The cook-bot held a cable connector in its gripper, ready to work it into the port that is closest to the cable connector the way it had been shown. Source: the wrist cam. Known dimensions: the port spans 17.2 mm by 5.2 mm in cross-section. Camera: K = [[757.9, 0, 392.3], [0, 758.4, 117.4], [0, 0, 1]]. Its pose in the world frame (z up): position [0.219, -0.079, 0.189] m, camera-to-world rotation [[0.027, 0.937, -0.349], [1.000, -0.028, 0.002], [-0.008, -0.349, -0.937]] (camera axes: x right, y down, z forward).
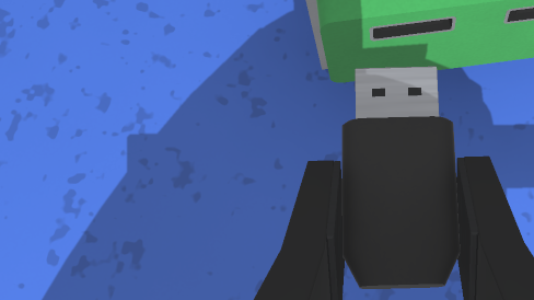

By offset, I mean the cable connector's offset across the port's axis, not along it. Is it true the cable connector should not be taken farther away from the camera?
No

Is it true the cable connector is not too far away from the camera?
Yes

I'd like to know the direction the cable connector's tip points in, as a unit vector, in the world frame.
[-1.00, 0.00, 0.04]

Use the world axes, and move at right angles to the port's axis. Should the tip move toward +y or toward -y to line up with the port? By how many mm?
5.0 mm +y

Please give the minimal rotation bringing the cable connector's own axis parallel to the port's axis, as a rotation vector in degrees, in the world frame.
[0, -2, 6]

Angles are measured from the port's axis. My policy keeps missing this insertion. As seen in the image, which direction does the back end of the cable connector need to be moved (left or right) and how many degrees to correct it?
Right, 7 degrees

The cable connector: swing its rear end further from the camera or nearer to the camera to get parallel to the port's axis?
nearer

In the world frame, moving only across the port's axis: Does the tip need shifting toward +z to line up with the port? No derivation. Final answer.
no

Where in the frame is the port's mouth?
[412, 28]

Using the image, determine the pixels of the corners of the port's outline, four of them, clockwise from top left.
[372, 28], [452, 18], [451, 29], [373, 39]

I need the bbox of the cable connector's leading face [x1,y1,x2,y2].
[355, 65, 436, 76]

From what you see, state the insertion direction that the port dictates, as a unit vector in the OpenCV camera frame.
[-0.14, -0.93, 0.35]

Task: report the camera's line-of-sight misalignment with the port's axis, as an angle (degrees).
63

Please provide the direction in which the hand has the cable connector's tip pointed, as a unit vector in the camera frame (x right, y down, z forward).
[-0.03, -0.95, 0.31]

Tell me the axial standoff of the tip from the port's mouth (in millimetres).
10.1

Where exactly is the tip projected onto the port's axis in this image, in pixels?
[419, 71]

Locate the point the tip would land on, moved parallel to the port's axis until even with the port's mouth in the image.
[389, 28]

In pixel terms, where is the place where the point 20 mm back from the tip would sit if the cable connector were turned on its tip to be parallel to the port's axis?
[409, 162]
